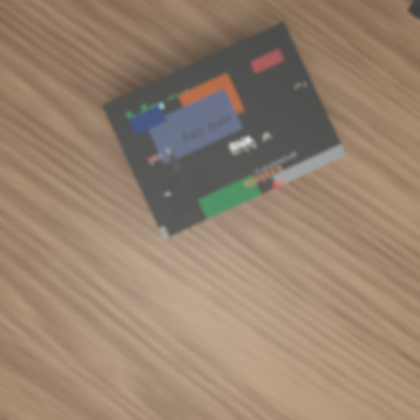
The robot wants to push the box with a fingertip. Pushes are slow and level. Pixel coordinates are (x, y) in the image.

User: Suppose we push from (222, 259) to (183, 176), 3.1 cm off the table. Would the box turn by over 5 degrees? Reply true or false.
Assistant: true
